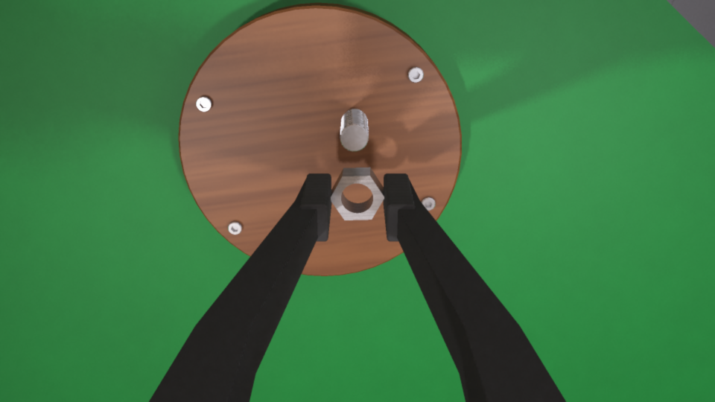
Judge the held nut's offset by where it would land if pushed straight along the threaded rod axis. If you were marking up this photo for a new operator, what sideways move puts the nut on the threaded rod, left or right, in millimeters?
Left, 1 mm
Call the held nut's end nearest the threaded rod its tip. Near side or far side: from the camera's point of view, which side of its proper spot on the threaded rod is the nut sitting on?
Far side
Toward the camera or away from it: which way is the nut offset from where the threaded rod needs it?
Away
